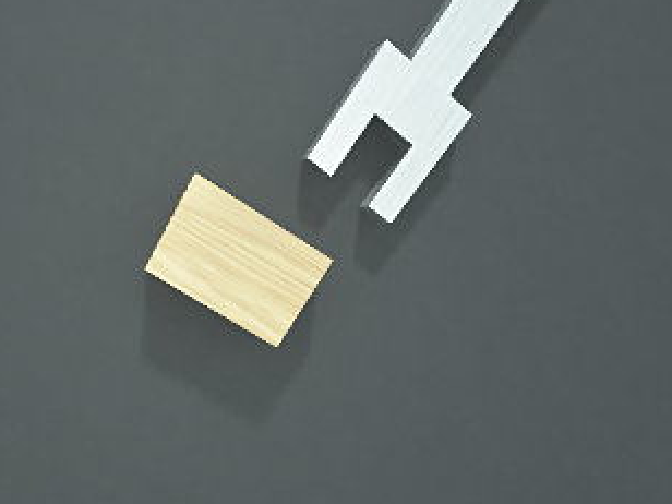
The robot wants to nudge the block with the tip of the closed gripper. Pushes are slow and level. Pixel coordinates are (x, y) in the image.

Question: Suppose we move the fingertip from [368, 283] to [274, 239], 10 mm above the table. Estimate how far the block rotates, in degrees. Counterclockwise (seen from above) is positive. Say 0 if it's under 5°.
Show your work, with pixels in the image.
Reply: In the image, it goes mostly left.
The center of mass is at [235, 263].
The push's line passes above the center of mass.
Pushing left, above the center of mass, turns it counterclockwise.
Answer: 32
